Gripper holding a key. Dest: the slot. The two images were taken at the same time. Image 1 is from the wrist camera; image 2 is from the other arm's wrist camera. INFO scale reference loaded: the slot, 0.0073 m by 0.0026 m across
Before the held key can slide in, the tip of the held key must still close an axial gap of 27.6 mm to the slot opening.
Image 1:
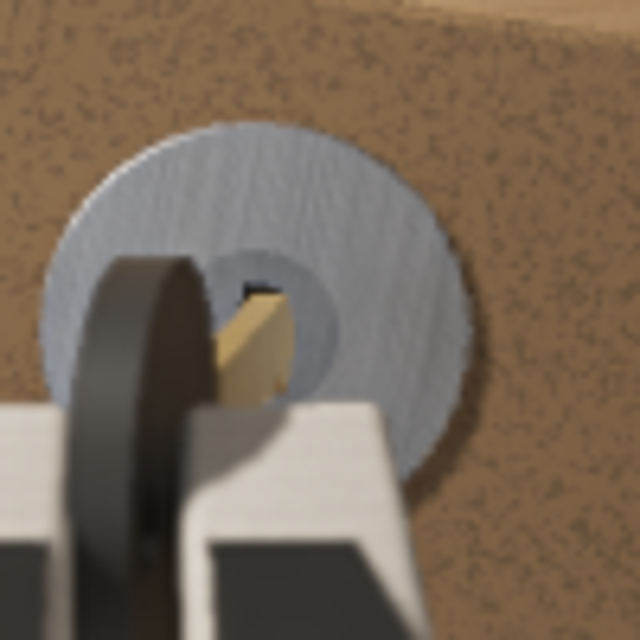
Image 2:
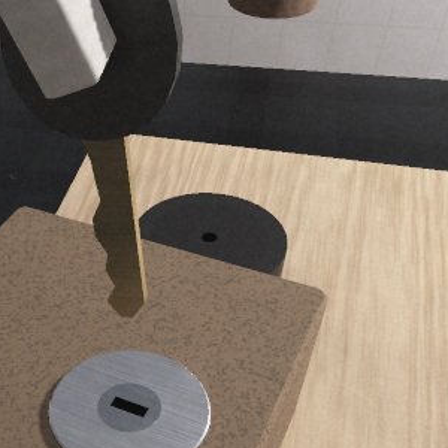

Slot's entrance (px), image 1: [253, 332]
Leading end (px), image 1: [278, 337]
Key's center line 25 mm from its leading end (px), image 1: [207, 421]
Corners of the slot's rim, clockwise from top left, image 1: [245, 282], [280, 288], [261, 383], [226, 377]
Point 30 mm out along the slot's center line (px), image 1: [224, 347]
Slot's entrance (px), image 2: [129, 407]
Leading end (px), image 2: [128, 314]
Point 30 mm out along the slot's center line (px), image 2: [129, 289]
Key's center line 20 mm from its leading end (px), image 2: [111, 199]
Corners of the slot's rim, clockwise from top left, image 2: [115, 396], [149, 408], [143, 417], [109, 405]
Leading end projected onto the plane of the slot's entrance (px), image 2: [128, 419]
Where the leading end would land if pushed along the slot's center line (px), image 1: [296, 325]
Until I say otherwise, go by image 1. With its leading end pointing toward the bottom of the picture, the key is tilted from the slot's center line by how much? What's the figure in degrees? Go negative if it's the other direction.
-9
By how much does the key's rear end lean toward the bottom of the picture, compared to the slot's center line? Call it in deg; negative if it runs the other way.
9
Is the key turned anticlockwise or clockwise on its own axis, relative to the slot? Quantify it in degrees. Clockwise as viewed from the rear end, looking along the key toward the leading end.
10 degrees anticlockwise
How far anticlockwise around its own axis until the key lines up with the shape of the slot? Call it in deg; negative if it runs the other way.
-10
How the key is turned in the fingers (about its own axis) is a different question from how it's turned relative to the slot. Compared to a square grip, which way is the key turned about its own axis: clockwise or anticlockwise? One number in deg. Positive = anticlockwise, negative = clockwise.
1
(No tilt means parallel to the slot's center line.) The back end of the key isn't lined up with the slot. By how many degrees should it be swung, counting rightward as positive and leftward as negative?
+6°
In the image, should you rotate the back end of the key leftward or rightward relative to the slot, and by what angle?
Rightward, 6°
